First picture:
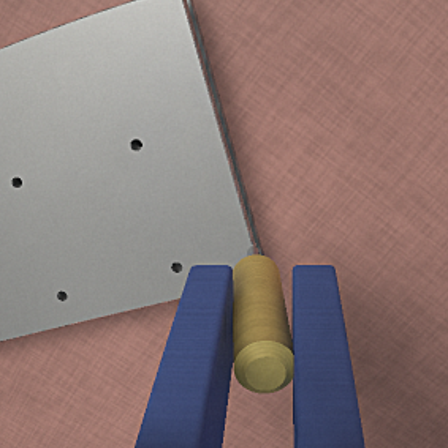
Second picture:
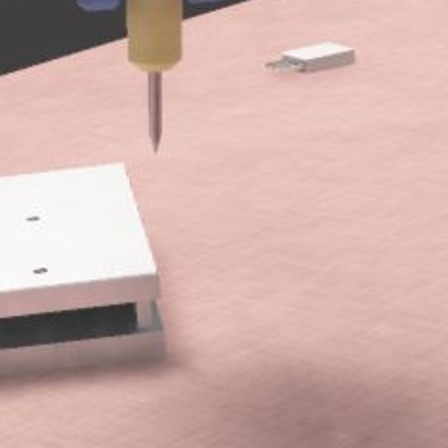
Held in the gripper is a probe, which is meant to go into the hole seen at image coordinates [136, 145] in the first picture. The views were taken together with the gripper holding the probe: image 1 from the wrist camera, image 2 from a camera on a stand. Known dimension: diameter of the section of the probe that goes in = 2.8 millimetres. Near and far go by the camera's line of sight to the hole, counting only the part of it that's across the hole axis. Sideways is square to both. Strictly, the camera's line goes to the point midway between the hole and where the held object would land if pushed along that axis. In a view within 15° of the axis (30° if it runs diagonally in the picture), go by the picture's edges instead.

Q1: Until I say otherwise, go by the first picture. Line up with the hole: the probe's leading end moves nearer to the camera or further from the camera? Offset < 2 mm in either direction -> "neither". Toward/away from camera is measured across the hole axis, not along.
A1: Nearer
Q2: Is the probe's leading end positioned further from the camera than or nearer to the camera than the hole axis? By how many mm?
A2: Further, 6 mm
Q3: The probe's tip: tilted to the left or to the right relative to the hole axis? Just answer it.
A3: Left
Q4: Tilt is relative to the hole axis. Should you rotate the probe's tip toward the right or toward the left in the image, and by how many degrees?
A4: Toward the right, 4°
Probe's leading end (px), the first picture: (252, 245)
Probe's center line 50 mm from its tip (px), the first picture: (262, 344)
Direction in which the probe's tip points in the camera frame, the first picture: [-0.08, -0.48, 0.88]
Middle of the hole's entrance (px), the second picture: (33, 219)
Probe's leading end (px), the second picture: (155, 153)
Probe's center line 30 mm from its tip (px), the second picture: (154, 6)
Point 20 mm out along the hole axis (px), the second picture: (23, 130)
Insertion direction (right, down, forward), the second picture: [0.12, 0.92, 0.37]
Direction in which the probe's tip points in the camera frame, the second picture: [0.04, 0.92, 0.39]
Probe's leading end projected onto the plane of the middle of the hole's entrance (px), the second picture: (163, 243)
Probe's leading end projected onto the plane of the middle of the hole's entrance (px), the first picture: (255, 220)
